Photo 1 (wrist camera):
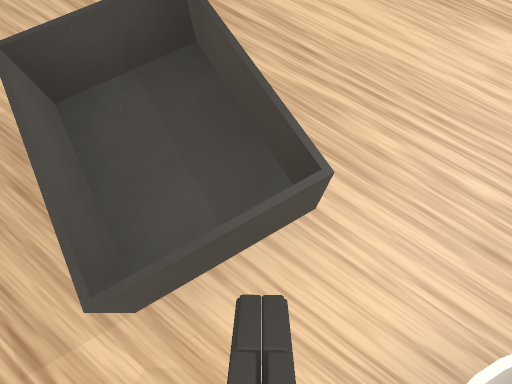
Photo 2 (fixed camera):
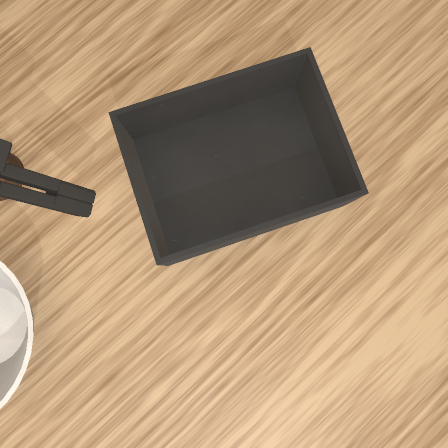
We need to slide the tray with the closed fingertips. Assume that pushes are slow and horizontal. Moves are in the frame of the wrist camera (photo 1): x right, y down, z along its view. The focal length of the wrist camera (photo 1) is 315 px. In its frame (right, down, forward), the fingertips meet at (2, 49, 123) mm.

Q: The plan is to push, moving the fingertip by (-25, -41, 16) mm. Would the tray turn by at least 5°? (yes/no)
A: no

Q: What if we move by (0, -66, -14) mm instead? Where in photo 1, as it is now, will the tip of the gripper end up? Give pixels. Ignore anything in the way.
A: (262, 142)

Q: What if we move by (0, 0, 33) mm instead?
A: (260, 291)

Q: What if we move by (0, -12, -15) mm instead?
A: (262, 300)
